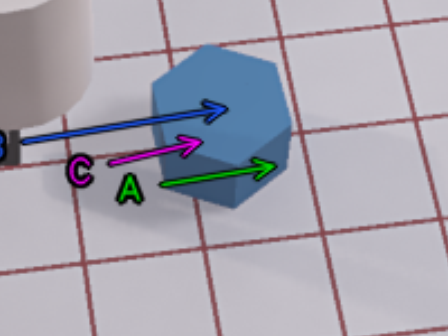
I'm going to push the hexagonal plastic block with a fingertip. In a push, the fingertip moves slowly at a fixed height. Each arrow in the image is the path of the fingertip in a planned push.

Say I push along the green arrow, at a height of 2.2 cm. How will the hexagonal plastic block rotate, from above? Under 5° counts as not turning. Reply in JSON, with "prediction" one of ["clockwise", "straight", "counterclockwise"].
{"prediction": "counterclockwise"}
